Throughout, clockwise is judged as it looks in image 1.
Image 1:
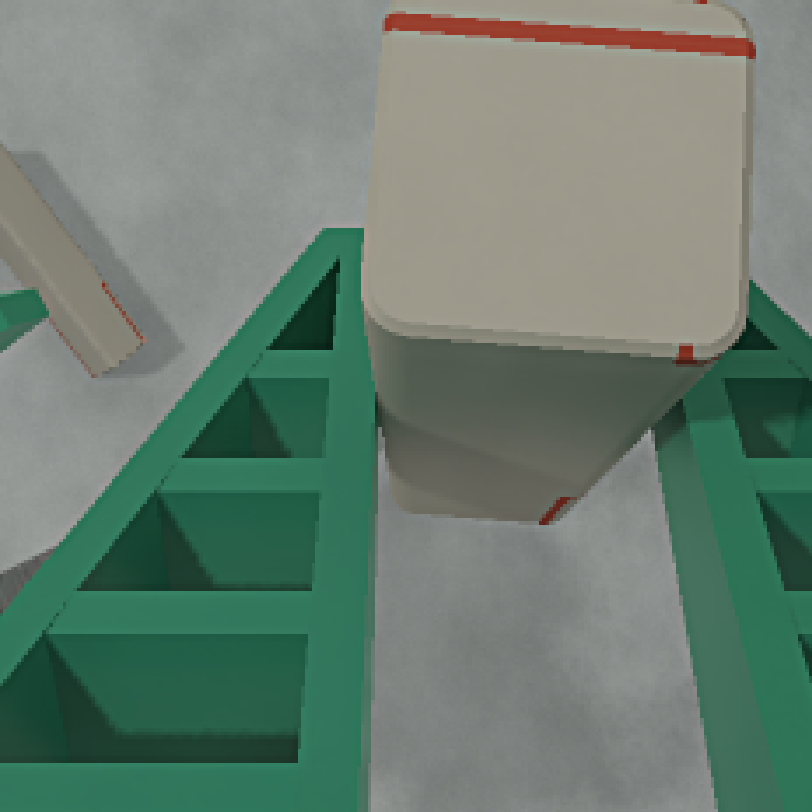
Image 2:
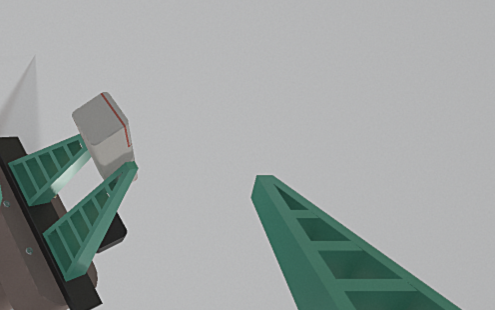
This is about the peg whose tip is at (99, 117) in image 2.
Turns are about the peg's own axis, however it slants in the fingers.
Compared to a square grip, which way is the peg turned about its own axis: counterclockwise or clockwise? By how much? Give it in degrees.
5° clockwise
